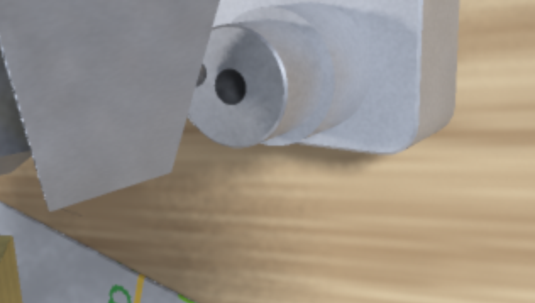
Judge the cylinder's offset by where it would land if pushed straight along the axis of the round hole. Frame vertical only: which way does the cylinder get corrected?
Toward the bottom
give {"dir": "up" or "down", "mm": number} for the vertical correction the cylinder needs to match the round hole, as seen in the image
{"dir": "down", "mm": 3.3}
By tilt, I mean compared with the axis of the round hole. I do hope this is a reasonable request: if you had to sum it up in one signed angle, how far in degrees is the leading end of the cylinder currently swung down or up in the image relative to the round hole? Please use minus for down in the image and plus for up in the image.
-3°
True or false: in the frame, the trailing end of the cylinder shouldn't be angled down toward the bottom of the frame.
False
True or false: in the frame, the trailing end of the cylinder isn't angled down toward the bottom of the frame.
True
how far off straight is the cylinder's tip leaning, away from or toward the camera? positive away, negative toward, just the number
-15°
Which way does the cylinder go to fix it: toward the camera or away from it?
Toward the camera, 2.2 mm.
